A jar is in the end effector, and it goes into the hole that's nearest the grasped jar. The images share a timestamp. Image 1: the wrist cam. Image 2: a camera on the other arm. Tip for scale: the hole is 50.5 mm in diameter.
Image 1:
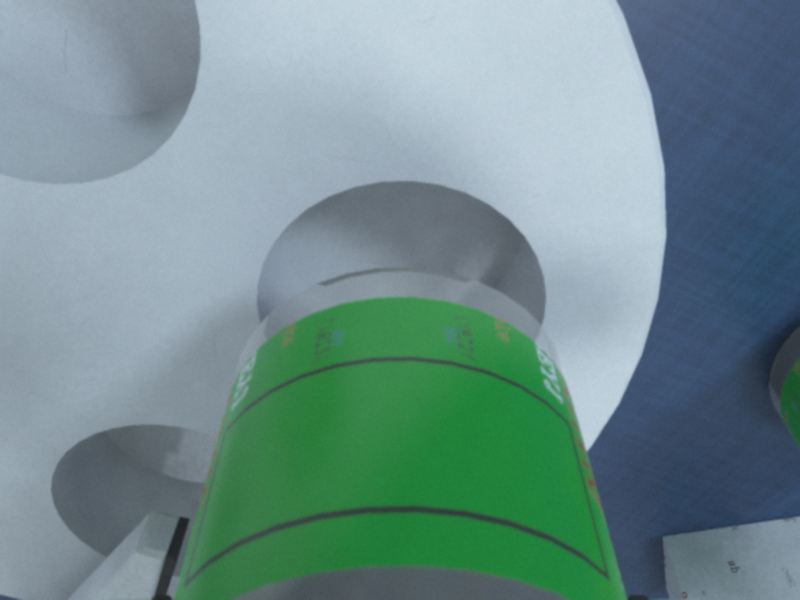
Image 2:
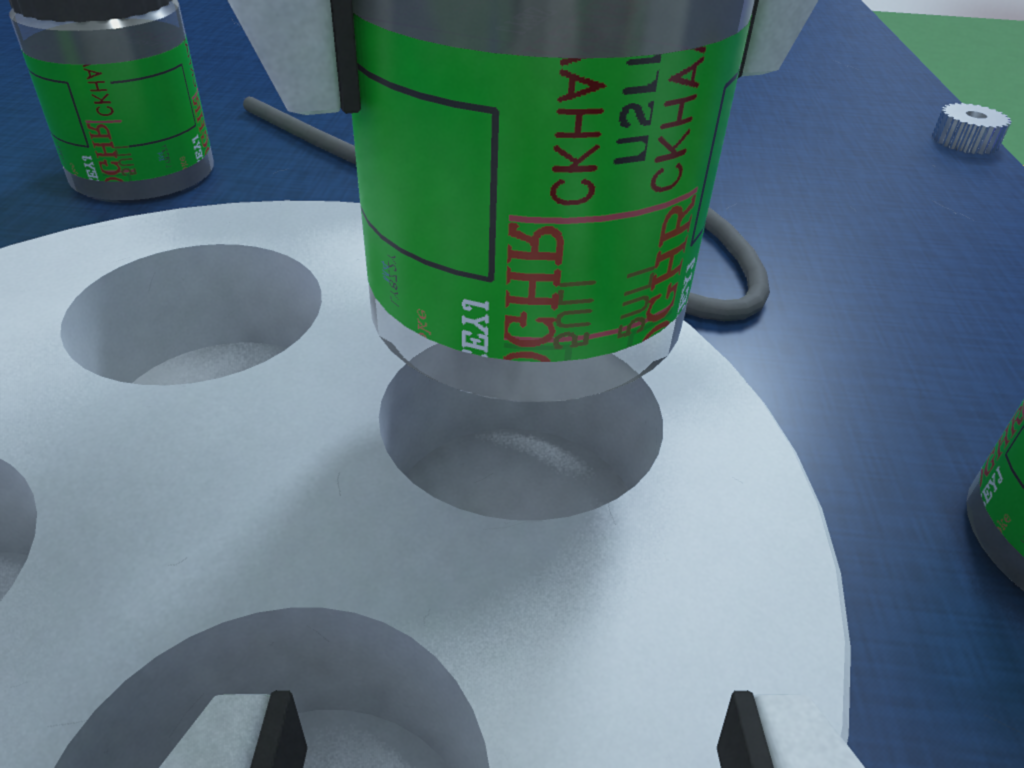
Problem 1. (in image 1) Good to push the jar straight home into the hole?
Yes. It's lined up and straight, so guide it straight in.
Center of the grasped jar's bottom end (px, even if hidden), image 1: [400, 395]
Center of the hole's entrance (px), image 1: [401, 311]
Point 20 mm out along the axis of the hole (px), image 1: [401, 388]
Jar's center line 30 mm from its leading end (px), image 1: [399, 569]
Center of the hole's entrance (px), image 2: [521, 410]
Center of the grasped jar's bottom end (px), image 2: [526, 309]
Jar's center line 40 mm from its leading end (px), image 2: [542, 49]
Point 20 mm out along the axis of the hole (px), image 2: [527, 318]
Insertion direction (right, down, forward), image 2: [-0.04, 0.76, 0.64]
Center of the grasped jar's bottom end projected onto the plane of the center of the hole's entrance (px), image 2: [520, 410]
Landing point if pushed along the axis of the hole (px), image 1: [400, 310]
